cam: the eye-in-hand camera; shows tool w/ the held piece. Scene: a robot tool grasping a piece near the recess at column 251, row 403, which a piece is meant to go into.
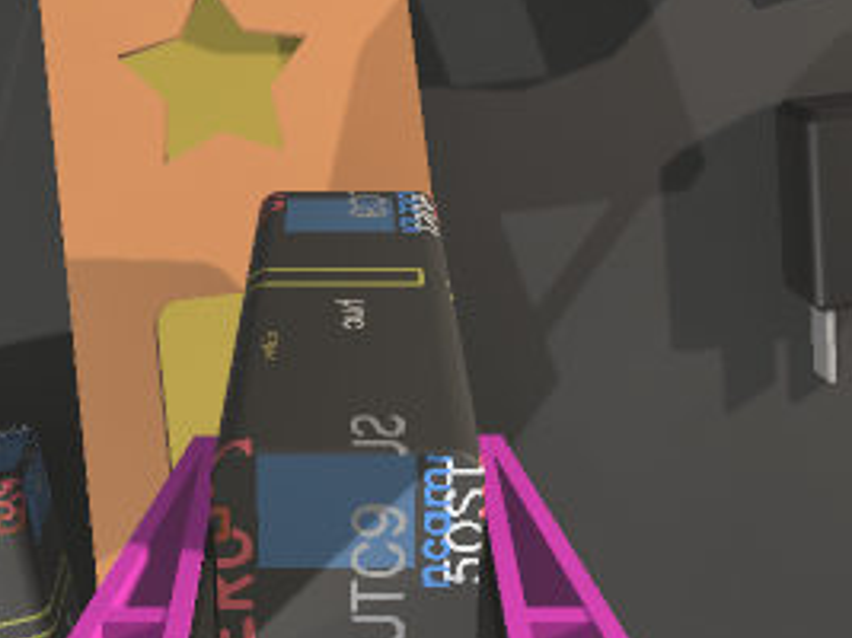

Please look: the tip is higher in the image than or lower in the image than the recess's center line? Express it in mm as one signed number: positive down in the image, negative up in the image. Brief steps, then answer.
Tip at (347, 291), recess at (251, 403)
Gap along the axis ≈ 10.7 mm
Pushed straight in, it lands at (343, 287)
Its miss has a component of 115.2 px up in the image
Scale that way ≈ 7.01 px/mm
Offset = 115.2 / 7.01 = 16.4 mm
Answer: -16.4
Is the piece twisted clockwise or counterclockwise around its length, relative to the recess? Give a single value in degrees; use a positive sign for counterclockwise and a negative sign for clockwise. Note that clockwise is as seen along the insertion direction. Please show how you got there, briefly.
Across its tip, its midline runs from (261, 291) to (434, 291)
Matched to the recess, that would run from (261, 300) to (434, 283)
So it's rolled about 6° clockwise
Answer: -6
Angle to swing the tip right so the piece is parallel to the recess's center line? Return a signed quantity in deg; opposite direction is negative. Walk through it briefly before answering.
Tip at (347, 291)
50 mm back along its center line: (347, 510)
If it were straight, that would be at (375, 324)
The difference has a component of 25.3 px left
At about 10.18 px/mm, that's 25.3 / 10.18 = 2.5 mm
Its back end leans asin(2.5 / 50) = 3° that way, so its tip points right
Answer: -3
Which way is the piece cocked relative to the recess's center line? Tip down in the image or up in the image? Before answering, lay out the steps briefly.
Tip at (347, 291)
50 mm back along its center line: (347, 510)
If it were straight, that would be at (375, 324)
The difference has a component of 191.7 px down in the image
At about 10.41 px/mm, that's 191.7 / 10.41 = 18.4 mm
Its back end leans asin(18.4 / 50) = 22° that way, so its tip points up in the image
Answer: Up
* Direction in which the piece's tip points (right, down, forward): [0.00, -0.28, 0.96]
